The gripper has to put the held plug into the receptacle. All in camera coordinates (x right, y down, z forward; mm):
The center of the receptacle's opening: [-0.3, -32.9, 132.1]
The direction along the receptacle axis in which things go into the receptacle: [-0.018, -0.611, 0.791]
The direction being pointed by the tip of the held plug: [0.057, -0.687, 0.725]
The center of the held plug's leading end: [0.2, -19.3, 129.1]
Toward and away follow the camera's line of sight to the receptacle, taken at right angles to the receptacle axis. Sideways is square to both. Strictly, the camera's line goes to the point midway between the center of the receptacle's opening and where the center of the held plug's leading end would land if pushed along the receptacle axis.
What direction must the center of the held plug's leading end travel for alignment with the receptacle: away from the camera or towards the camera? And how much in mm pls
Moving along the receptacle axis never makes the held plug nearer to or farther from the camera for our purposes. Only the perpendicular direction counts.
Towards, 8.9 mm

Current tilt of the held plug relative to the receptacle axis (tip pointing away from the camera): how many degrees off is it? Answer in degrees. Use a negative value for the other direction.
-6

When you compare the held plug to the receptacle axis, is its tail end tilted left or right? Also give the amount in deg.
Left, 4 degrees
